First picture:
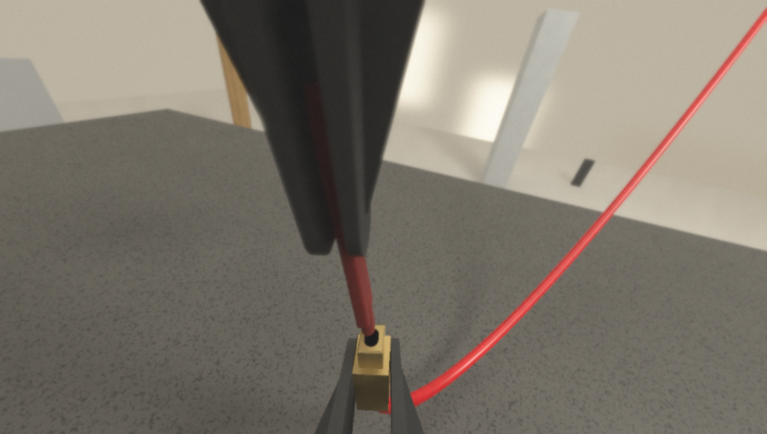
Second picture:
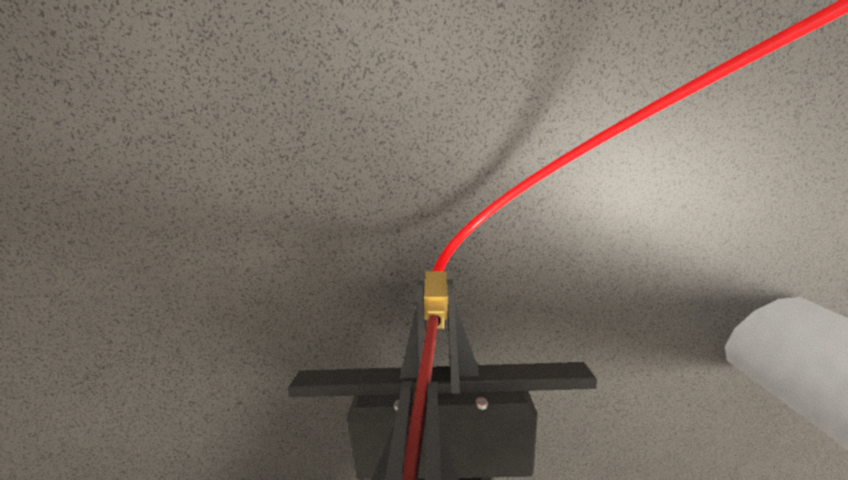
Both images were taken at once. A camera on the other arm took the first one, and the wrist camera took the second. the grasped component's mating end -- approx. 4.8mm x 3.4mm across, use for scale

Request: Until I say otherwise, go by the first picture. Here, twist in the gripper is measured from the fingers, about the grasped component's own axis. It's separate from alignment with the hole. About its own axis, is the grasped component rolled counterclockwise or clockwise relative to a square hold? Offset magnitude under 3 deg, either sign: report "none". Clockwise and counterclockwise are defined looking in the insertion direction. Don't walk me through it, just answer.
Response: none
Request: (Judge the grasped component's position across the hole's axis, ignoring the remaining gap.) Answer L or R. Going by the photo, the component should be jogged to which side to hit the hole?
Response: R
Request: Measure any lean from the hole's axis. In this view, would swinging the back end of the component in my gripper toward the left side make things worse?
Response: Yes
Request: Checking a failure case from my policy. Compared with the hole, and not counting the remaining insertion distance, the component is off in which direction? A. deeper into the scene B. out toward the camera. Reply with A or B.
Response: A
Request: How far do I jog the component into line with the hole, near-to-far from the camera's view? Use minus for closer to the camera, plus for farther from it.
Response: -2 mm
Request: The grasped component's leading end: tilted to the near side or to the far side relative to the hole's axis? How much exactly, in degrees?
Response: Near side, 1 deg
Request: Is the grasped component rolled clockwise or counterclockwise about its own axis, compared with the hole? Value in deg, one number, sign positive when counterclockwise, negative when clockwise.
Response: 0
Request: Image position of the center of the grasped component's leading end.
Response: (368, 327)
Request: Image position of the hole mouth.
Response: (371, 337)
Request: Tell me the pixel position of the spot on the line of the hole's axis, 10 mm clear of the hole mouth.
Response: (370, 311)
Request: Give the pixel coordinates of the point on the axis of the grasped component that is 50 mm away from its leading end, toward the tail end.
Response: (324, 116)
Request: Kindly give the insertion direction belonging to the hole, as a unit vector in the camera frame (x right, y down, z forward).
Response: [0.00, 0.84, 0.54]
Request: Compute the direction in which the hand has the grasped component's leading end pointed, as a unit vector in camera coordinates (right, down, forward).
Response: [0.09, 0.84, 0.53]
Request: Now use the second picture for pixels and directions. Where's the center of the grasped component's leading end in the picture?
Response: (433, 319)
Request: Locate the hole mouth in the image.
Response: (435, 320)
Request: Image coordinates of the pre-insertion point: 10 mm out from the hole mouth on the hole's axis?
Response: (435, 340)
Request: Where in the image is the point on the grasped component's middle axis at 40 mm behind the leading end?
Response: (416, 431)
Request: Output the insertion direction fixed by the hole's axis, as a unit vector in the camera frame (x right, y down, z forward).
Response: [0.02, -0.39, 0.92]
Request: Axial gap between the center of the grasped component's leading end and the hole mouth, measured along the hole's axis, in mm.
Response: 1 mm
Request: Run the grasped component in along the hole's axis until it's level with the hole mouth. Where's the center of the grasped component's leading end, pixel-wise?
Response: (433, 317)
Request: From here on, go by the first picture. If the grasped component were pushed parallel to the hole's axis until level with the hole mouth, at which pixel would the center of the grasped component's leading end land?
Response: (368, 331)
